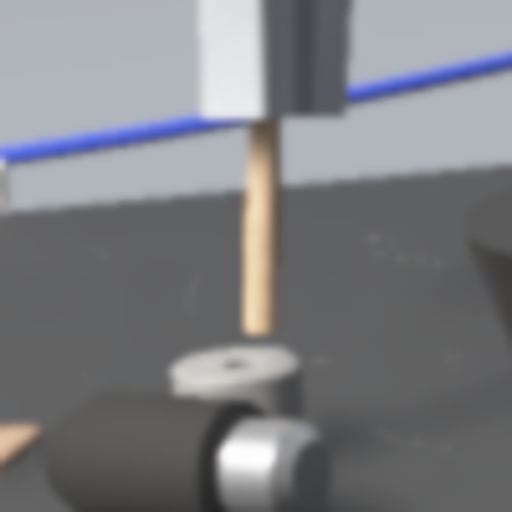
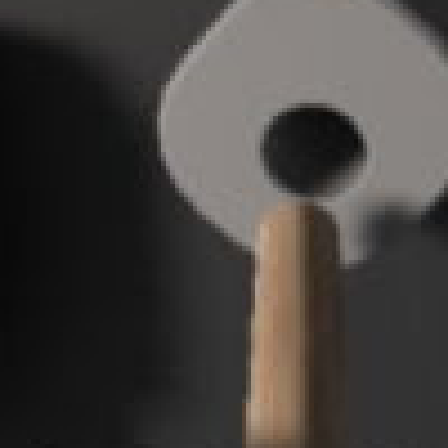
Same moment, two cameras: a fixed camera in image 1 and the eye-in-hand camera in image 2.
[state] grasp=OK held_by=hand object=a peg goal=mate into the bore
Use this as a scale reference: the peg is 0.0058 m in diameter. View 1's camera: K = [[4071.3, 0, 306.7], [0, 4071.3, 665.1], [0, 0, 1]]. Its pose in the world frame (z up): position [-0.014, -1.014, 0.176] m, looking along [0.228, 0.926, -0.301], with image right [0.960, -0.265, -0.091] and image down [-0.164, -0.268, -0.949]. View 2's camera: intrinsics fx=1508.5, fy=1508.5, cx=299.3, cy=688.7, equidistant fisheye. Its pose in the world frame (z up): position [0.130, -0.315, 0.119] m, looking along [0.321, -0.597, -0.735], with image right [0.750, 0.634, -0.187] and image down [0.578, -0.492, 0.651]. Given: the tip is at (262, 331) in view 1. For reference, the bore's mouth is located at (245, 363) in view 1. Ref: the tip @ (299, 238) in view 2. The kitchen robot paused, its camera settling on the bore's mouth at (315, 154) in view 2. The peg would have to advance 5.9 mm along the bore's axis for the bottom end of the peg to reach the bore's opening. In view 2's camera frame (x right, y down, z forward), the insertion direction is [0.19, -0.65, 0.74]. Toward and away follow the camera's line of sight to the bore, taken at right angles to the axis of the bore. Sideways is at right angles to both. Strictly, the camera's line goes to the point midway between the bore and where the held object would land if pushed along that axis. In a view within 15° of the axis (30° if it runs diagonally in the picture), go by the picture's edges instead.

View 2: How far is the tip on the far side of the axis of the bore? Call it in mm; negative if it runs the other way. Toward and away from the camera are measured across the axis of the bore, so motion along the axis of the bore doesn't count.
3.8
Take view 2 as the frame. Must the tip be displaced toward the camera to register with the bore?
yes
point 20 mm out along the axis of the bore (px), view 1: (234, 248)
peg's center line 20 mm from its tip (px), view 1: (264, 212)
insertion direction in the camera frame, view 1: [0.09, 0.95, 0.30]
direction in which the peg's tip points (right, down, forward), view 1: [-0.02, 0.99, 0.15]
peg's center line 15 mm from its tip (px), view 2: (299, 339)
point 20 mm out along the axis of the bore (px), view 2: (256, 270)
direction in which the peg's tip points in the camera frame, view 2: [0.00, -0.67, 0.75]
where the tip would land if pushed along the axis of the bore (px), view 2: (314, 206)
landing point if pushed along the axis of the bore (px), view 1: (265, 365)
